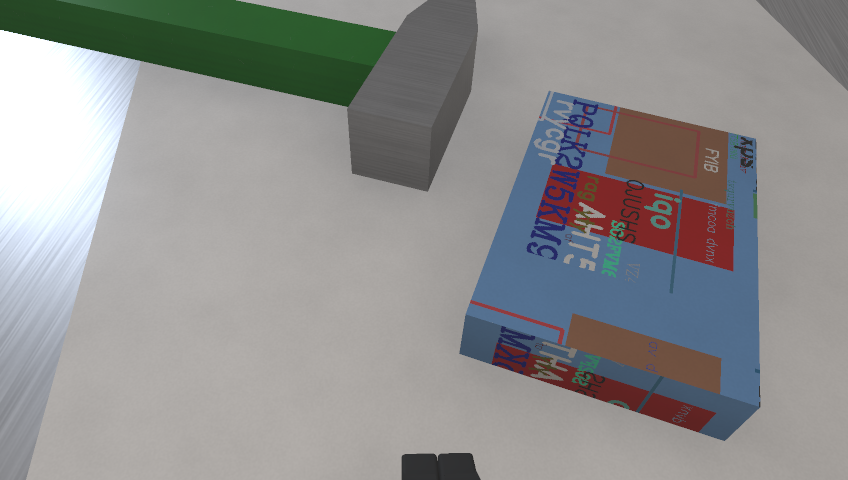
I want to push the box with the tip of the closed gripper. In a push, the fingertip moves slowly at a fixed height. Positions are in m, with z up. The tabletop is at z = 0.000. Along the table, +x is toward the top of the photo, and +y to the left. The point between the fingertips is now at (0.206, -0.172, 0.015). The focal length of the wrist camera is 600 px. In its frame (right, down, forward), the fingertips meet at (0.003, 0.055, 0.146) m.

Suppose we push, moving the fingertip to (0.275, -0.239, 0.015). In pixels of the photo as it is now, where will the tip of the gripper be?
(644, 254)

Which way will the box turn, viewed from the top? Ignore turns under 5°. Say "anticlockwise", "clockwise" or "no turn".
anticlockwise
